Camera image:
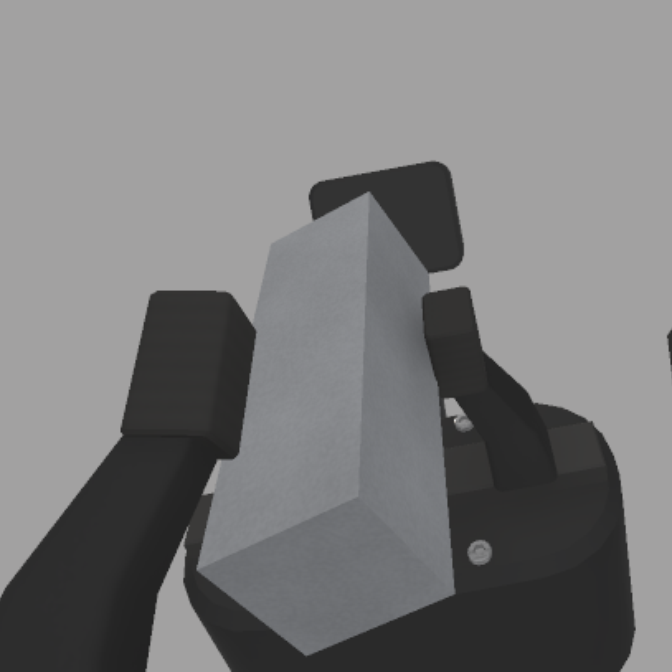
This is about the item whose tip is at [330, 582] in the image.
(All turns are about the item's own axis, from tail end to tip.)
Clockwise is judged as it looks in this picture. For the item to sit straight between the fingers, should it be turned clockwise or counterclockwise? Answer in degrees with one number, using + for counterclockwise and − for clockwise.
-19
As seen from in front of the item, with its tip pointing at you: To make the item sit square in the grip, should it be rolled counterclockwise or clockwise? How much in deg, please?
Clockwise, 19°
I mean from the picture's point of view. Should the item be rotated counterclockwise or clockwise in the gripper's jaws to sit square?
Clockwise
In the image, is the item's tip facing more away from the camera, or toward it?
Toward
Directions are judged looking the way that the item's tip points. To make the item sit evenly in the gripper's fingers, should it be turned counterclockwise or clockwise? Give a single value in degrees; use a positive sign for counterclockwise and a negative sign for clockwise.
+19
